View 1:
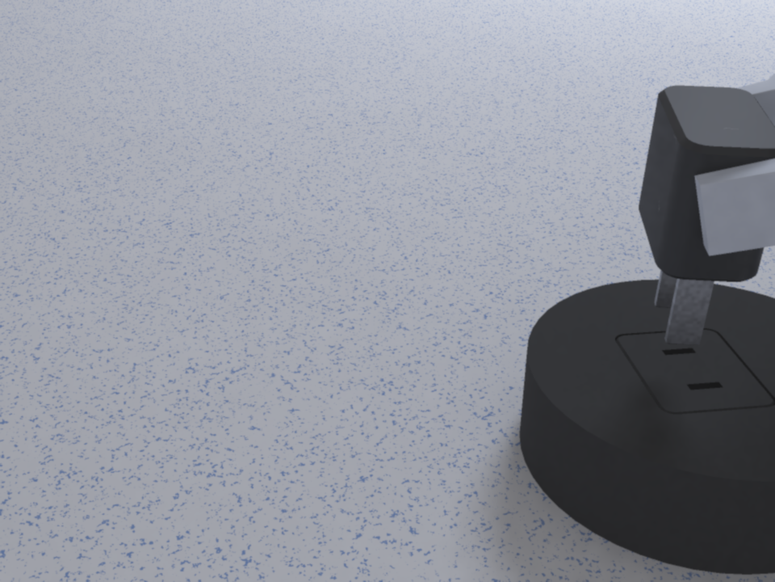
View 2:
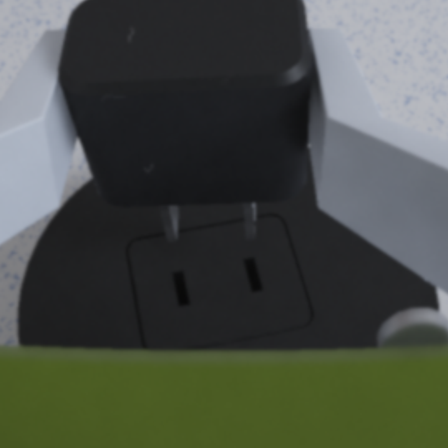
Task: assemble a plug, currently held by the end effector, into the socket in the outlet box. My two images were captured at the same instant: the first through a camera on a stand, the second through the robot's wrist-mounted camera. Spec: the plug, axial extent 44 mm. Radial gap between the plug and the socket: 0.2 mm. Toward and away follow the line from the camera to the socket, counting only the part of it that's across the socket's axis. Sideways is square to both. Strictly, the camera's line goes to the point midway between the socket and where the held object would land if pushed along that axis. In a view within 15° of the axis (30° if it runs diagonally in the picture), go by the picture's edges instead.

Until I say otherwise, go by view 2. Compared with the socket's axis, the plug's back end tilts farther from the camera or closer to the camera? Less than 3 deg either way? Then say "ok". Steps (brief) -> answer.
If it were straight, the plug would be seen about 32° from end-on
It's seen about 32° from end-on
Its back end leans 32 - 32 = 0°
Final answer: ok
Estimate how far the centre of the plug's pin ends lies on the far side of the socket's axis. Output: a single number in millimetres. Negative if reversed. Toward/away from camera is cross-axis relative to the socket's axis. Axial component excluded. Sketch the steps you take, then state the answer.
View 2: lower end at (211, 225), socket at (217, 281)
View 1: lower end at (675, 324), socket at (691, 368)
Let g be the gap along the axis, d the offset away from view 2's camera, and s the offset to the right in view 2
s ≈ -0.6 mm
In view 2 it looks 9.3 mm out along the axis: 0.47 g + 0.88 d = 9.3
In view 1 it looks 7.8 mm out along the axis: 0.85 g - 0.17 d + 0.5 s = 7.8
Solving: g = 10.5 mm, d = 4.9 mm
Final answer: 4.9
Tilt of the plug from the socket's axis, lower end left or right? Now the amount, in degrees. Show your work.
Lower end at (211, 225)
30 mm back along its center line: (193, 106)
If it were straight, that would be at (207, 103)
The difference has a component of 14.1 px left
At about 7.56 px/mm, that's 14.1 / 7.56 = 1.9 mm
Its back end leans asin(1.9 / 30) = 4° that way, so its lower end points right
Final answer: Right, 4 deg
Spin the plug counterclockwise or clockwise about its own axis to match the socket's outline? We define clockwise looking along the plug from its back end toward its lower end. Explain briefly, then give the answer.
Across its lower end, its midline runs from (168, 226) to (255, 223)
Matched to the socket, that would run from (169, 234) to (253, 216)
So it's rolled about 12° clockwise
Final answer: Counterclockwise
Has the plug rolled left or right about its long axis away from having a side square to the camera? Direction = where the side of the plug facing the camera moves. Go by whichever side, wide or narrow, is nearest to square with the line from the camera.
Left
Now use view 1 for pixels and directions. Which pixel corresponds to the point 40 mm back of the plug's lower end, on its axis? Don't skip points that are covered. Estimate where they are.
(716, 135)
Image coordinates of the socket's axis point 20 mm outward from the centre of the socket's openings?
(708, 281)
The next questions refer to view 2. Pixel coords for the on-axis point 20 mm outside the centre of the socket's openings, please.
(215, 218)
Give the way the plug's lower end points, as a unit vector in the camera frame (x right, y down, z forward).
[0.06, 0.61, 0.79]
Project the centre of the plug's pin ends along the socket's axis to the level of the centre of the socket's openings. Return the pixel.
(212, 257)
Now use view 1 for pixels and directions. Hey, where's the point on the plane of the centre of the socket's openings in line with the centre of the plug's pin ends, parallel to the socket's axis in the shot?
(667, 369)
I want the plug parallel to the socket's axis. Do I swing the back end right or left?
Left
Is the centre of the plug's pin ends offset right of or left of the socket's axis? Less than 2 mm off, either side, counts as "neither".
Left
